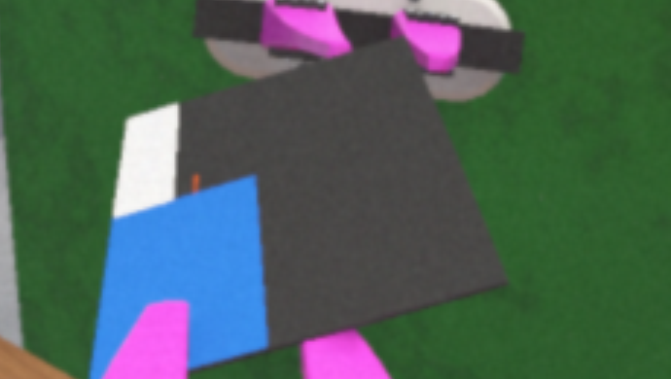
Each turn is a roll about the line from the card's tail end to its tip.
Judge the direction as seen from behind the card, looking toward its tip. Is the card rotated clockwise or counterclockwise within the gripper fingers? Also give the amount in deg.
19 degrees counterclockwise
